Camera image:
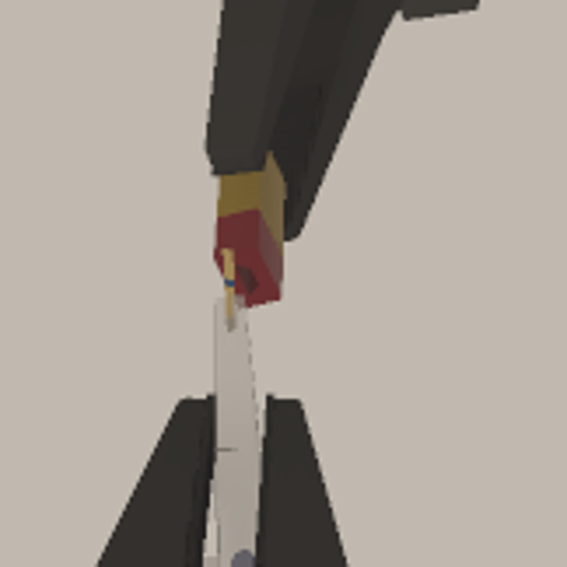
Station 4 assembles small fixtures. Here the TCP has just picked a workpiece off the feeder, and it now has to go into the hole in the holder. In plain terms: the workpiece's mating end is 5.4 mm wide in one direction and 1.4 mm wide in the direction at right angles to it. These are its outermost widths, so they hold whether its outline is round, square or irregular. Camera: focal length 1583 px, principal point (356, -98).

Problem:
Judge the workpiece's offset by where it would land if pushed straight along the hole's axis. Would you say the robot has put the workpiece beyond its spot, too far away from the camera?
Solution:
No
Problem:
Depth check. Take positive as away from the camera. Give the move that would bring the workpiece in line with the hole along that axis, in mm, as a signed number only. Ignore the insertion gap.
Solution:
+8
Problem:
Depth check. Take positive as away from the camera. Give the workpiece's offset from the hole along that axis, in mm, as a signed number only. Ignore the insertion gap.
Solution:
-8
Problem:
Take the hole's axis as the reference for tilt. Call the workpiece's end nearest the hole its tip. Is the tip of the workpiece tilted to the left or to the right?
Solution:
The tip is tilted to the left.
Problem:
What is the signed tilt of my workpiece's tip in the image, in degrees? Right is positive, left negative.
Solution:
-6°
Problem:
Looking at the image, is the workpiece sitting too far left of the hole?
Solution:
Yes
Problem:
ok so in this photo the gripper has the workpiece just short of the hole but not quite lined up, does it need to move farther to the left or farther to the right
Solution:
farther to the right
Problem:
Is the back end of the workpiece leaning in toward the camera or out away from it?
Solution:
away
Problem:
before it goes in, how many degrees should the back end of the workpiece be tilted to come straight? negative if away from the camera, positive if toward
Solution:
+19°
